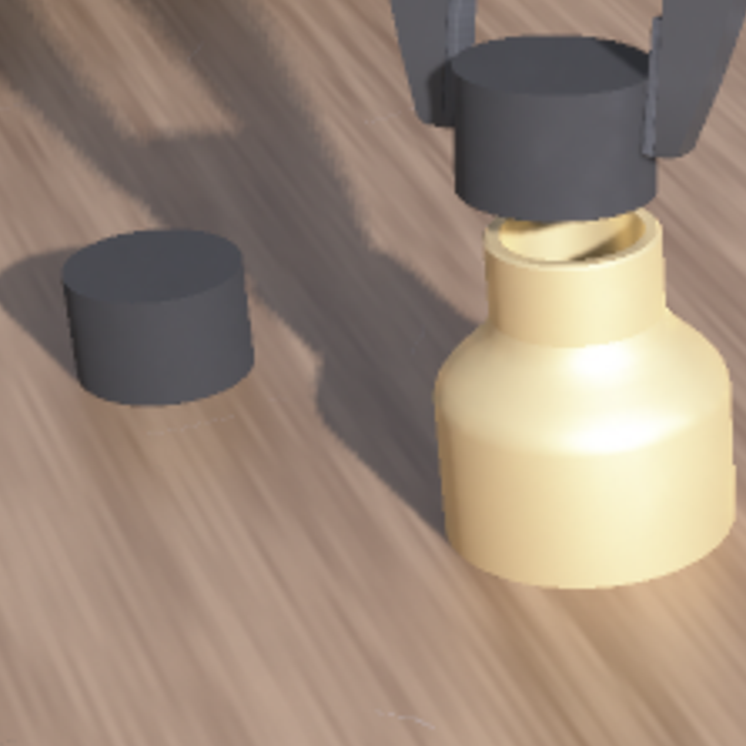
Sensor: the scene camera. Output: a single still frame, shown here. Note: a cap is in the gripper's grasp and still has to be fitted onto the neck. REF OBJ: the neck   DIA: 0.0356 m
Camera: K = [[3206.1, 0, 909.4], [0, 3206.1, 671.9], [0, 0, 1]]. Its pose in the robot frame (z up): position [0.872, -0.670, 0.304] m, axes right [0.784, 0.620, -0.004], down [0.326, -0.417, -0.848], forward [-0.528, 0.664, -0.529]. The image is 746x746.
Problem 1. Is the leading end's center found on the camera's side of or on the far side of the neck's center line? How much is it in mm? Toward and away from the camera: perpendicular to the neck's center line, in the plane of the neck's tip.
1 mm to the far side
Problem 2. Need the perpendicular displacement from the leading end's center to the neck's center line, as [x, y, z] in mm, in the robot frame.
[2.3, 1.3, 0.0]
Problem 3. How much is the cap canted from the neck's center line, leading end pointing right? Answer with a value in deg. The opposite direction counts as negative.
-3
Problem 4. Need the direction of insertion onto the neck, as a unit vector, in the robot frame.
[0.00, 0.00, -1.00]
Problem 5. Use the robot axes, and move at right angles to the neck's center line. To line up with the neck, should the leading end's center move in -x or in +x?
+x
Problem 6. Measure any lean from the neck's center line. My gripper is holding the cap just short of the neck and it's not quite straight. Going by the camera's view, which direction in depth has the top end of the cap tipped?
Away from the camera
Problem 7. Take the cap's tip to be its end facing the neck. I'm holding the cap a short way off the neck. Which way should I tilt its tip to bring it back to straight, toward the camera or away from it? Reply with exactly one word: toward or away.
away
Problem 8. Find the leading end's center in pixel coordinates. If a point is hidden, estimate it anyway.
x=556, y=189
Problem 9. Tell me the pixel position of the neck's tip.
x=572, y=230
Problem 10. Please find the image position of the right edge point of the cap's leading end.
x=657, y=189
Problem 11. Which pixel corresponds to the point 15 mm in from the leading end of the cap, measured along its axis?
x=555, y=115
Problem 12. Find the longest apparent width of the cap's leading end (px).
203
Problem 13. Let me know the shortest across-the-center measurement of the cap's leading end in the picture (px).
67
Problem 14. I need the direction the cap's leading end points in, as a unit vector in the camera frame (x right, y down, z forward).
[-0.04, 0.89, 0.46]
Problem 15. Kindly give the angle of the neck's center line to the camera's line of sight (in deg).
66
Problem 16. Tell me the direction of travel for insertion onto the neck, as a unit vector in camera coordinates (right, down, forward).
[0.00, 0.85, 0.53]
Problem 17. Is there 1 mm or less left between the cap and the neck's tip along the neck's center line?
no
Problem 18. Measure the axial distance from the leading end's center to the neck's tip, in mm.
9
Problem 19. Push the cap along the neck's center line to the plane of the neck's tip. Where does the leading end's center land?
x=559, y=229
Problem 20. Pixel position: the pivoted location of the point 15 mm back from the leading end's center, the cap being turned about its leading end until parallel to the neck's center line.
x=551, y=117
